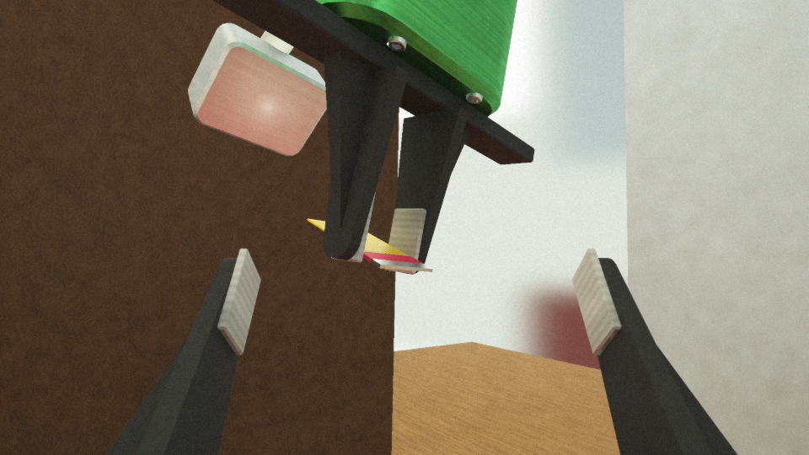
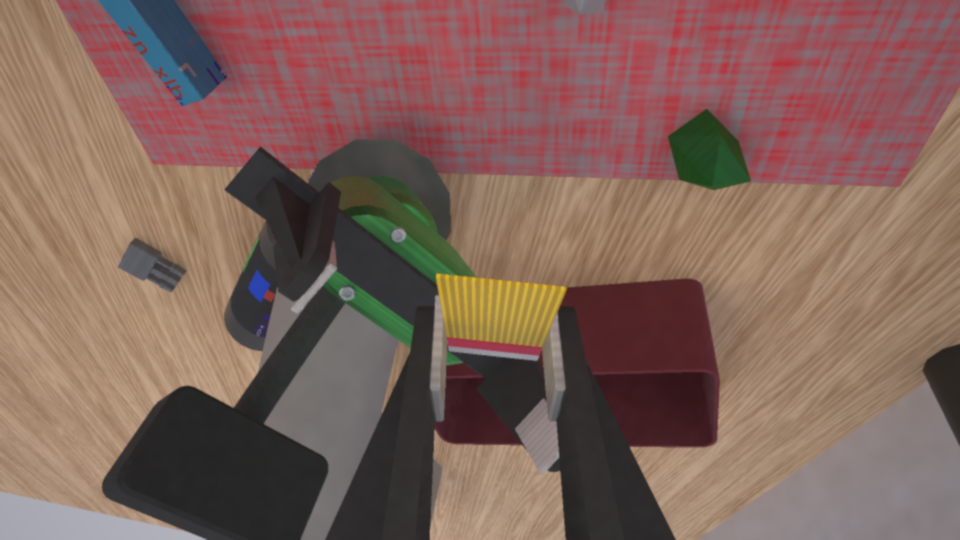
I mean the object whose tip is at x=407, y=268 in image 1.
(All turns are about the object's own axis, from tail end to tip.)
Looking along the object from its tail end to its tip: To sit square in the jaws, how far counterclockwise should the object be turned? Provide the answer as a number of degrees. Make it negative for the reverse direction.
6

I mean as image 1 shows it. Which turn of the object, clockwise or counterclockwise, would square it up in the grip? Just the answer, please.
clockwise

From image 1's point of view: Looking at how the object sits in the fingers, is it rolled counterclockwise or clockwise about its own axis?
counterclockwise

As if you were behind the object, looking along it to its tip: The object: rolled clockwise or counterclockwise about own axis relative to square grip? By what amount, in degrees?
6 degrees clockwise
